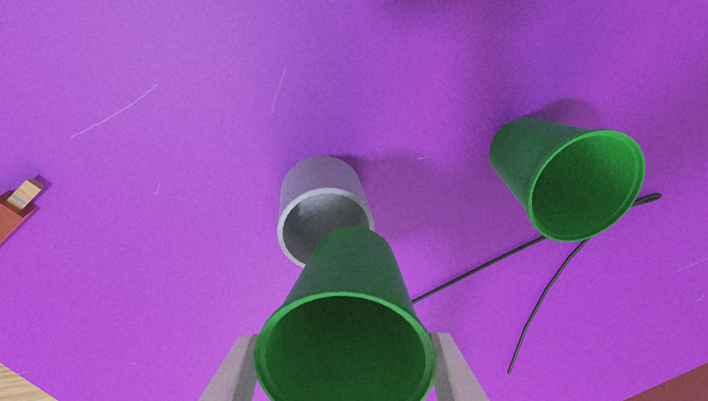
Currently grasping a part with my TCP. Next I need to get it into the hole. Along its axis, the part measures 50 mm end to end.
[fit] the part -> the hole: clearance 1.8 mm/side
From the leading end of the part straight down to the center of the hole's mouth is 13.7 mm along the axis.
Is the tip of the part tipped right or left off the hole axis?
Right
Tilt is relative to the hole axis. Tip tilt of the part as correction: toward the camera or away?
As correction, the tip should be tilted 6° toward the camera.
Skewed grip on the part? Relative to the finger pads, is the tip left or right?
Right
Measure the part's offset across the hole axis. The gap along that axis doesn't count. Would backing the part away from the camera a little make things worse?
Yes
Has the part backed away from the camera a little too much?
Yes
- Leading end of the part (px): [353, 263]
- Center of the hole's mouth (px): [326, 232]
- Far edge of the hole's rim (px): [333, 267]
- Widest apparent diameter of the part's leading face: 83 px
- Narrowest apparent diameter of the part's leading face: 71 px
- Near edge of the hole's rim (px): [319, 193]
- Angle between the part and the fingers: 6 degrees
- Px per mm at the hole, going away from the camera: 2.1
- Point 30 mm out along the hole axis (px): [332, 279]
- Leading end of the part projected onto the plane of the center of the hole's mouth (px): [349, 243]
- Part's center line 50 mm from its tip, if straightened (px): [378, 377]
